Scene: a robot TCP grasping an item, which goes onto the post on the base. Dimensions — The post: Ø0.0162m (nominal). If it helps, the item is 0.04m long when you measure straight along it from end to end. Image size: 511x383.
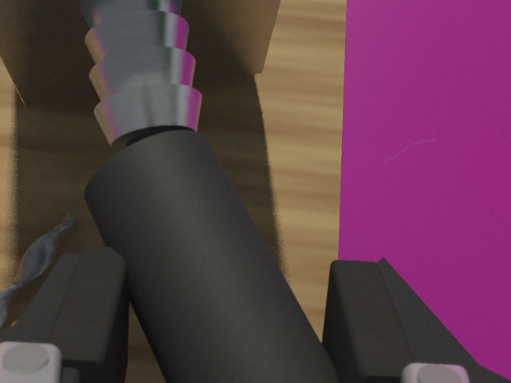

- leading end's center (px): [147, 170]
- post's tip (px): [153, 140]
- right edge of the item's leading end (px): [207, 143]
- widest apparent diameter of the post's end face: 86 px
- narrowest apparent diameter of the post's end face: 27 px
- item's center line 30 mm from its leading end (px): [240, 355]
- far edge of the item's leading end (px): [154, 197]
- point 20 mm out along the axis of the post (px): [175, 277]
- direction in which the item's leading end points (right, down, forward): [-0.45, -0.76, 0.46]
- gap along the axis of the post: 3.3 mm
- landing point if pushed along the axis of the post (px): [144, 149]
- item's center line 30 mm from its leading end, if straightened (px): [178, 382]

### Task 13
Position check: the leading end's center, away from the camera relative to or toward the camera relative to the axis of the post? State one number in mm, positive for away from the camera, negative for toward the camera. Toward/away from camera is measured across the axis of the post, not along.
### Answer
3.4

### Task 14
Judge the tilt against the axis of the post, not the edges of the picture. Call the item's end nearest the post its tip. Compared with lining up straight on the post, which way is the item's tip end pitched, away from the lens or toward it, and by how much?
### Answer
Away from the lens, 10.0°

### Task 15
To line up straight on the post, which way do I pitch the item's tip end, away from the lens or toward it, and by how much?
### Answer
Toward the lens, 10.0°

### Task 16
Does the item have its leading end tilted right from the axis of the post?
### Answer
no
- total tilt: 19.1 degrees
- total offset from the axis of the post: 3.8 mm
